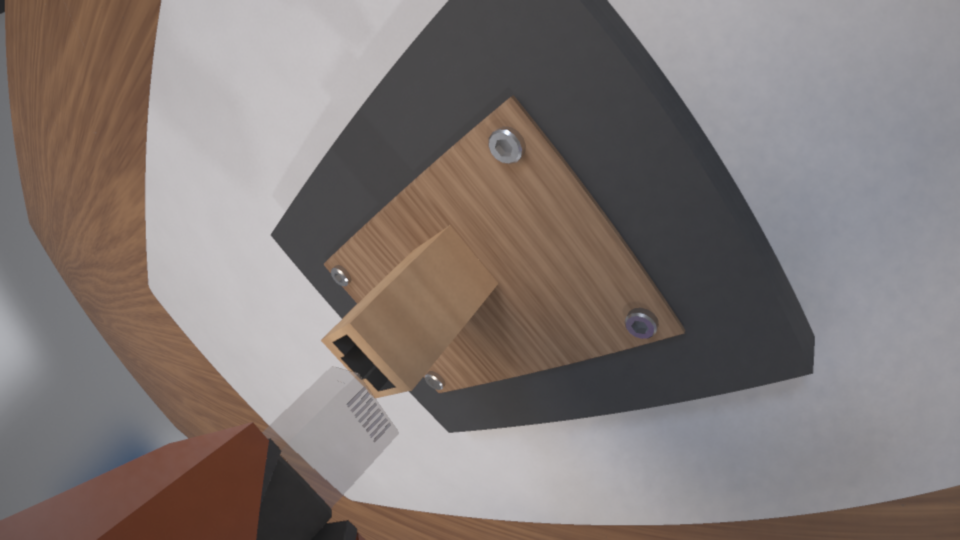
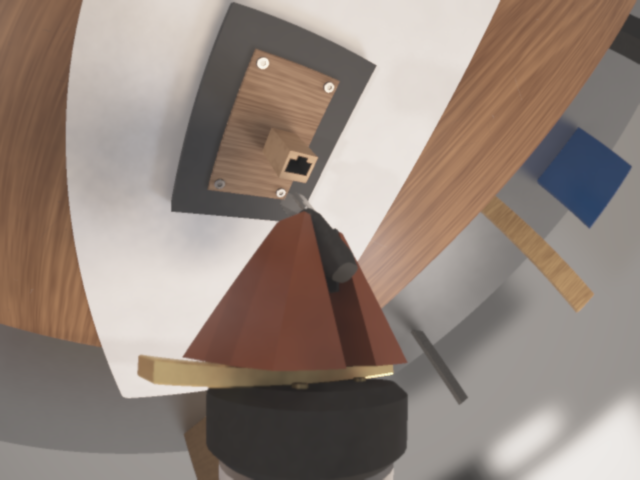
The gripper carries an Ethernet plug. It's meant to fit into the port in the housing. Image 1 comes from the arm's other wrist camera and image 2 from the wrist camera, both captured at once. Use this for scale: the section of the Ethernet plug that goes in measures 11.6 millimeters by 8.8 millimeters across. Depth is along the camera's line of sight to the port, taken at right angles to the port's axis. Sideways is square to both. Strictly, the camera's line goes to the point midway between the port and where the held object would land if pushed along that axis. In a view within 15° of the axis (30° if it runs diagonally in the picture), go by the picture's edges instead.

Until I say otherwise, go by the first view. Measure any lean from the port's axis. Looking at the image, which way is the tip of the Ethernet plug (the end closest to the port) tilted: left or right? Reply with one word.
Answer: right
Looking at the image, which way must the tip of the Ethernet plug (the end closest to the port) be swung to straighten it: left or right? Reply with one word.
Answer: left
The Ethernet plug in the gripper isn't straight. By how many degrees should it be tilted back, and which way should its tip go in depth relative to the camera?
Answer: 2°, tip away from the camera
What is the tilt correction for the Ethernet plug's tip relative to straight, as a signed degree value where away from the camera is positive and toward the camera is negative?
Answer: +2°
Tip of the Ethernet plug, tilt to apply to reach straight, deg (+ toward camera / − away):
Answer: -2°
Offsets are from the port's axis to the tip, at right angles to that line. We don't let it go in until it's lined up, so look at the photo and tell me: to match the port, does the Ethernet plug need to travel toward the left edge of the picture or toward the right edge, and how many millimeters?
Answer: Toward the left edge, 4 mm
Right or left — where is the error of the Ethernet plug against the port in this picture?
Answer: Right
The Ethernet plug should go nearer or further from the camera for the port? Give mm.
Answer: Further, 13 mm.
